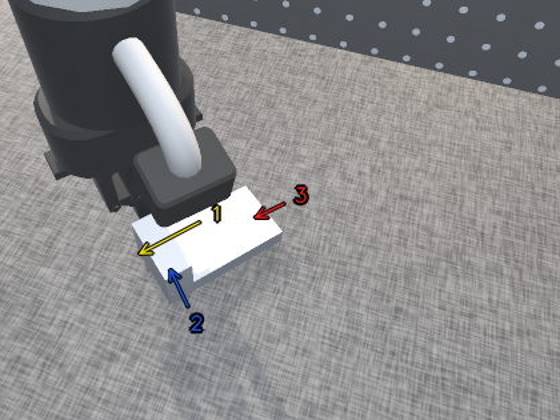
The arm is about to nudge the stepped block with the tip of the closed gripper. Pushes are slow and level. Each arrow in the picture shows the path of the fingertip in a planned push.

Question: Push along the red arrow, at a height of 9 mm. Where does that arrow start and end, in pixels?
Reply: From (284, 203) to (256, 217)

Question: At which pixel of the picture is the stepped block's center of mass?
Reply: (197, 244)

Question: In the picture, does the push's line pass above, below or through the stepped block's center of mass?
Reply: Through it

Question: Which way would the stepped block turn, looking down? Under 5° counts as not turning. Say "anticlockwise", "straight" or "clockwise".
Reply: straight
